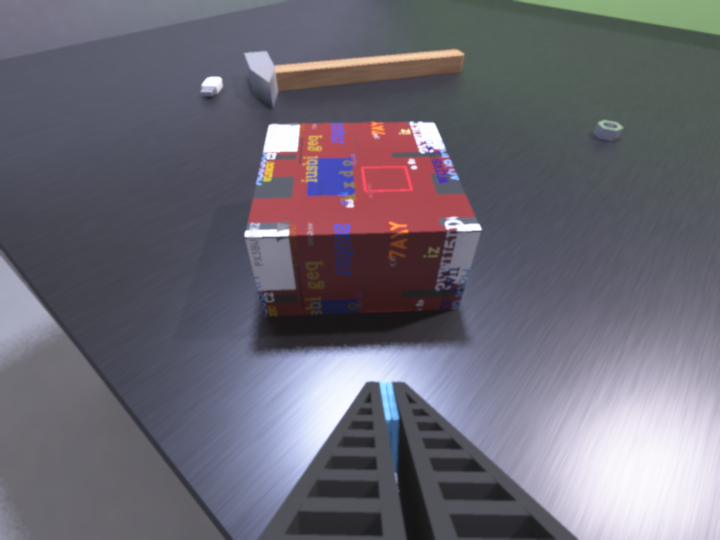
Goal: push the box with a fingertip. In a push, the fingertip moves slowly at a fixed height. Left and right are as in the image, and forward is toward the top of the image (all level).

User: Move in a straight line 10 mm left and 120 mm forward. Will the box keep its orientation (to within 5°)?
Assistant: Yes.

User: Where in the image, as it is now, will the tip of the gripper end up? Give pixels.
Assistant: (358, 206)

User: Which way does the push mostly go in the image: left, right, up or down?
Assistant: up
